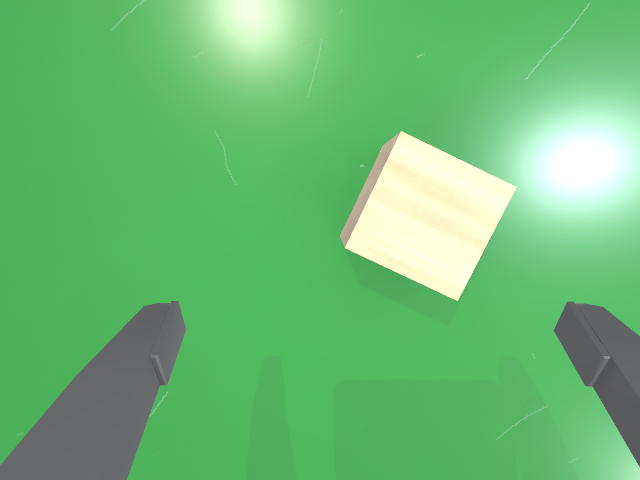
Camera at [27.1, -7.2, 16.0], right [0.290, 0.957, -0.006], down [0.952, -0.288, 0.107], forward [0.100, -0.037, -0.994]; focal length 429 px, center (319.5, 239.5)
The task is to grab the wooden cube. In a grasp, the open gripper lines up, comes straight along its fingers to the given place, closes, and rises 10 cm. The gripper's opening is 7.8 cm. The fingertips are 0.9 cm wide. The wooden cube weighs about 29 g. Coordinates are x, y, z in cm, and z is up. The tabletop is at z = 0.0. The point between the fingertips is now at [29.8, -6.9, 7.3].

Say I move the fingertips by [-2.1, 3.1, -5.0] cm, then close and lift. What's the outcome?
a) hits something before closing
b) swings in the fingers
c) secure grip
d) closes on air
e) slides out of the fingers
c

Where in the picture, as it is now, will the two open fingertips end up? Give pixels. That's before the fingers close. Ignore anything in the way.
[304, 180] and [552, 180]

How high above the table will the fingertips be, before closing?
2.3 cm

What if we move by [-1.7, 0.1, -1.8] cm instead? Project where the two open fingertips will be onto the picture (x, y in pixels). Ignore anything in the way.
[190, 228] and [508, 228]

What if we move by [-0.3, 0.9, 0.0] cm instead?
[220, 288] and [599, 288]

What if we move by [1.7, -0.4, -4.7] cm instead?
[236, 327] and [479, 327]

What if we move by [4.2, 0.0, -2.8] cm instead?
[263, 425] and [539, 426]
